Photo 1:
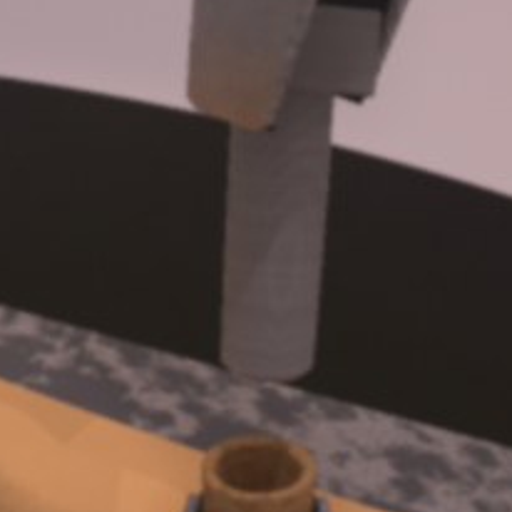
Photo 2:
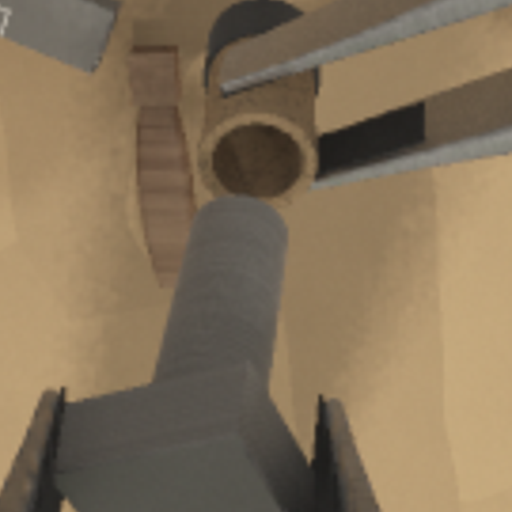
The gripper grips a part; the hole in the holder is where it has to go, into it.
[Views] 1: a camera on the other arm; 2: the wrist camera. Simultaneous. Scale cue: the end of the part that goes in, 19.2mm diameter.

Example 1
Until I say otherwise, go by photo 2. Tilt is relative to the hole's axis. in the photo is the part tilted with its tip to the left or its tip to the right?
right

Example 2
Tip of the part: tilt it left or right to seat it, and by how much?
Left by 4°

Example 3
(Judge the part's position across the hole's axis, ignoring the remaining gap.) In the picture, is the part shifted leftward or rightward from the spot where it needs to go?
It's shifted leftward.

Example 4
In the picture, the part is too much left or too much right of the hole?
Too much left
